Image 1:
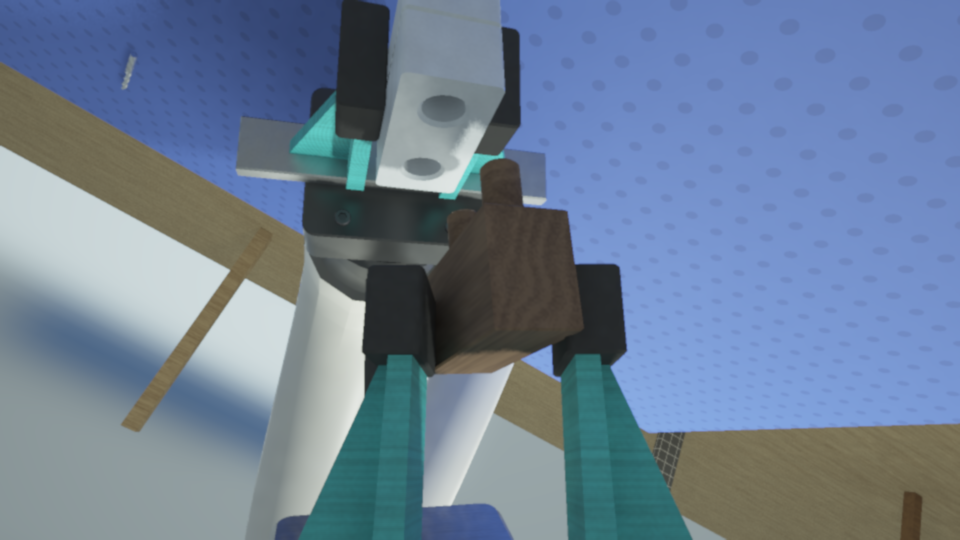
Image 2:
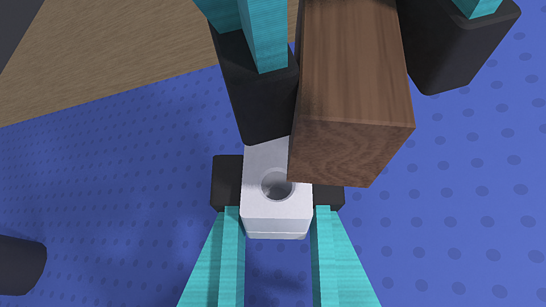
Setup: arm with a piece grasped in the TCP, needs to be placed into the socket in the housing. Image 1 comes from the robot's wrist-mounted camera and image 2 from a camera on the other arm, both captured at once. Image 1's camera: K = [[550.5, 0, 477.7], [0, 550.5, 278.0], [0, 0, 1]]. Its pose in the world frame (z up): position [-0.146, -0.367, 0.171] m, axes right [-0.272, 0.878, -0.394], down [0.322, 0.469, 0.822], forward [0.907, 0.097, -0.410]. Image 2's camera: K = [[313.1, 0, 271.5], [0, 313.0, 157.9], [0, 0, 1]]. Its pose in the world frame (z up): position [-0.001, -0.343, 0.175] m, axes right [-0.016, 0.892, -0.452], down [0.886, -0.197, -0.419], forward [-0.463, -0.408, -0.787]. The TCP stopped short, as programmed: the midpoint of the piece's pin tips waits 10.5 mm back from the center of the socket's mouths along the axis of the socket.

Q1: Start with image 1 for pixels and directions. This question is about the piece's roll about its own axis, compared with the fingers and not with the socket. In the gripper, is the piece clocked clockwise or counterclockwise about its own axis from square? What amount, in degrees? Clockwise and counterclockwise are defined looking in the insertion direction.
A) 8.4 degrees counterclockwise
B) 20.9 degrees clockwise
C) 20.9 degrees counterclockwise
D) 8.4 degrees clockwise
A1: B

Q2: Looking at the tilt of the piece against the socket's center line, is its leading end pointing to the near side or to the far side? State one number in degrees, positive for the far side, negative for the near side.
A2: -0.6

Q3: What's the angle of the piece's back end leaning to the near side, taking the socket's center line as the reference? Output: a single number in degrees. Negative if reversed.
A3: -0.6

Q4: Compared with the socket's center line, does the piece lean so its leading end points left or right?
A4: Left

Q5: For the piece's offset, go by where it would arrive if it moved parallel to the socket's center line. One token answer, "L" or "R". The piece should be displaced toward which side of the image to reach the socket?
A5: L

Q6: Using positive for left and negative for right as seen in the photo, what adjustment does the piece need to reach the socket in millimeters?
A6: +10.0 mm

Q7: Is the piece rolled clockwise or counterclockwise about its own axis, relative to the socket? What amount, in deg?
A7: 3.1 degrees clockwise

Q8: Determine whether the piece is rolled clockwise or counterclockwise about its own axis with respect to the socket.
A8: Clockwise

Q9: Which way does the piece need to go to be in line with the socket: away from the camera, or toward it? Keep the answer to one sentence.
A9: It needs to go toward the camera.
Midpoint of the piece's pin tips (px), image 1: (480, 193)
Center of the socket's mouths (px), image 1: (432, 143)
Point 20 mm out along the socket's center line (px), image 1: (432, 229)
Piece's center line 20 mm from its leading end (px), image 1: (487, 282)
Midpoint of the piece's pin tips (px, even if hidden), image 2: (317, 130)
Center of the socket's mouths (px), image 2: (277, 148)
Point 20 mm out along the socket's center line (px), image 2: (277, 107)
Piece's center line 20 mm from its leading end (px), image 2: (332, 77)
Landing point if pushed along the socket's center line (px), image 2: (313, 150)
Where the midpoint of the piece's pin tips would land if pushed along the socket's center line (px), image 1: (478, 150)
